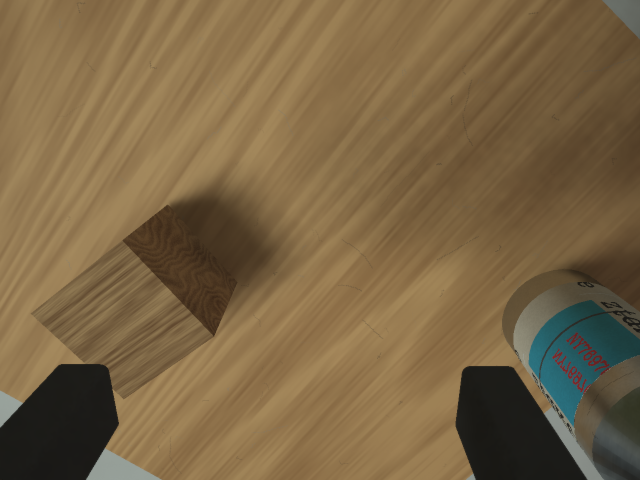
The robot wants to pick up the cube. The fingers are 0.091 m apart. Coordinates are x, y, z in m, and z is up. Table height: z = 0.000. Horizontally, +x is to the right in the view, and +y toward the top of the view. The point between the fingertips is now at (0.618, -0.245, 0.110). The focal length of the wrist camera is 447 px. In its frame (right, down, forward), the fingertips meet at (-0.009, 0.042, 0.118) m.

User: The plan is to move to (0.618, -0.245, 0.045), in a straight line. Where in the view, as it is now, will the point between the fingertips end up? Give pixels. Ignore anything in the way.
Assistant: (298, 289)

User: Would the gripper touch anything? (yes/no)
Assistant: yes

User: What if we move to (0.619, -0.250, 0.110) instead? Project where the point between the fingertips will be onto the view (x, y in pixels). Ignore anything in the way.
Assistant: (291, 412)

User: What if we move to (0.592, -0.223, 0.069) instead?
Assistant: (217, 261)
